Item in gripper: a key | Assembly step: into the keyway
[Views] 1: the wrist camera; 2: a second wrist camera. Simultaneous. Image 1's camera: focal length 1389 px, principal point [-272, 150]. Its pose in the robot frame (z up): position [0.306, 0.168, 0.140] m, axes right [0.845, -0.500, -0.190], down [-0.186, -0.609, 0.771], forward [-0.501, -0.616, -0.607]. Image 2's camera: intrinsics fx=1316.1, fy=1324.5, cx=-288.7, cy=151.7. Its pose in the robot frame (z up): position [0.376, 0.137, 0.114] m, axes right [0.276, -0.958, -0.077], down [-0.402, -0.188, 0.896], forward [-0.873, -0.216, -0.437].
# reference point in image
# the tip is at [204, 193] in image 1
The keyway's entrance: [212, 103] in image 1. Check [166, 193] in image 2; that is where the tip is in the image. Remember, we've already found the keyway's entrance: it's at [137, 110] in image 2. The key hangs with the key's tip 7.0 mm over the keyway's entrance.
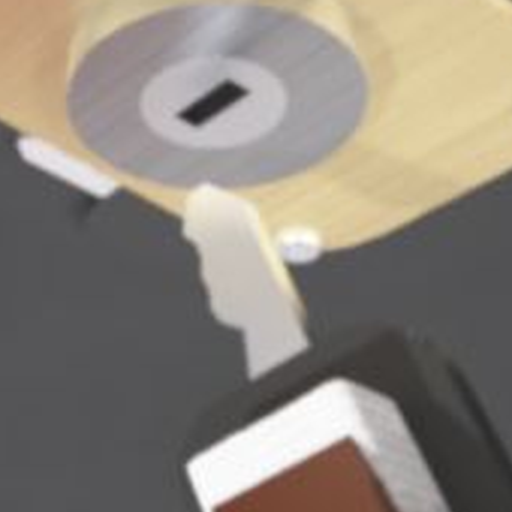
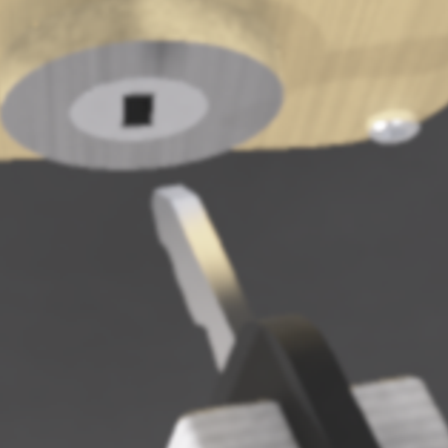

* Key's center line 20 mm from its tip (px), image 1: [294, 392]
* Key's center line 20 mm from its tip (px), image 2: [251, 383]
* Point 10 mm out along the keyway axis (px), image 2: [145, 209]
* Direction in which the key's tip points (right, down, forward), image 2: [-0.13, -0.75, 0.64]
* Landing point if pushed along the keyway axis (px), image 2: [160, 126]
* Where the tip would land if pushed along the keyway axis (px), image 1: [203, 132]
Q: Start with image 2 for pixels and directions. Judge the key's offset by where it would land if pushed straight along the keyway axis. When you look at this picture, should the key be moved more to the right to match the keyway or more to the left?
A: left
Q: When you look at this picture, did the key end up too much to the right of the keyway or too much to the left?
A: right
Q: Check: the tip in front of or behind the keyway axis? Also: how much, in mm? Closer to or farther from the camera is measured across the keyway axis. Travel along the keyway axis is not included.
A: Behind, 3.5 mm
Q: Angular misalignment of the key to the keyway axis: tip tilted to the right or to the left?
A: Left
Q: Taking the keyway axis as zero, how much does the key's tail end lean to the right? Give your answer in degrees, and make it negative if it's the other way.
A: 15.9
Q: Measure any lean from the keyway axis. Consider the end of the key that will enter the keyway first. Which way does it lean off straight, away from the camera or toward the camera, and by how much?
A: Away from the camera, 10.1°
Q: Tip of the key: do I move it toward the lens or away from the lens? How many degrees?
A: Toward the lens, 10.1°
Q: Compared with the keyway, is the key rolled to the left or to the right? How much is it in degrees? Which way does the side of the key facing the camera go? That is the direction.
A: Right, 10.0°
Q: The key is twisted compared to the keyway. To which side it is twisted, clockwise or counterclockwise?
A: Clockwise
